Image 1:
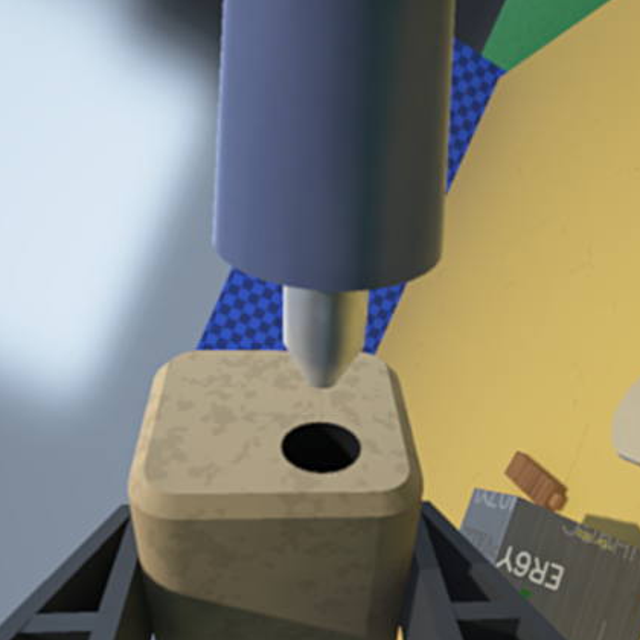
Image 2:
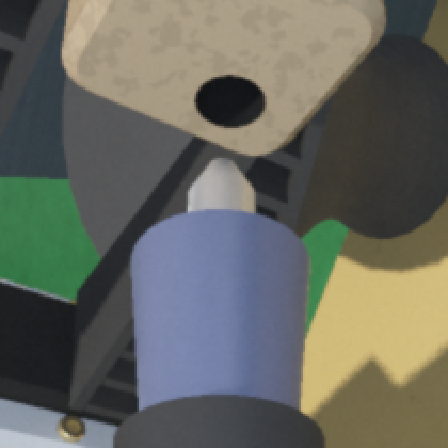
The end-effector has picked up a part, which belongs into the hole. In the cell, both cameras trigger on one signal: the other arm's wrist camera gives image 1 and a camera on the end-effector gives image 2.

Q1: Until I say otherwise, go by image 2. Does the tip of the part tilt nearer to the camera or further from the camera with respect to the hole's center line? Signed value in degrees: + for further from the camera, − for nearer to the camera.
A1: 0
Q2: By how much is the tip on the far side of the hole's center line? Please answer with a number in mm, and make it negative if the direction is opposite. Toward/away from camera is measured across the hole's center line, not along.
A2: 0.9
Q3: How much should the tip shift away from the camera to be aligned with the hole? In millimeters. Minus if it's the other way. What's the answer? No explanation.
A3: -0.9
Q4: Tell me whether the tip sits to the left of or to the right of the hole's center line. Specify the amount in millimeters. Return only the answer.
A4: Left, 0.9 mm
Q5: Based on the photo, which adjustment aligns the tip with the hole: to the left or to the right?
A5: Right
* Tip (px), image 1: (322, 379)
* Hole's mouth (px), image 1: (321, 446)
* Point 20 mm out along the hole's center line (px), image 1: (330, 262)
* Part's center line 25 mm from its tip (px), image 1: (335, 84)
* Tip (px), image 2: (222, 166)
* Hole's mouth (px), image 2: (230, 102)
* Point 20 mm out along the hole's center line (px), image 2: (230, 240)
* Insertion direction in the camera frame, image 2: [-0.04, -0.84, 0.54]
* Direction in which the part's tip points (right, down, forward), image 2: [-0.04, -0.84, 0.54]
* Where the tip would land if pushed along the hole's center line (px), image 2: (222, 108)
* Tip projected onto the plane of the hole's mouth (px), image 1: (318, 454)
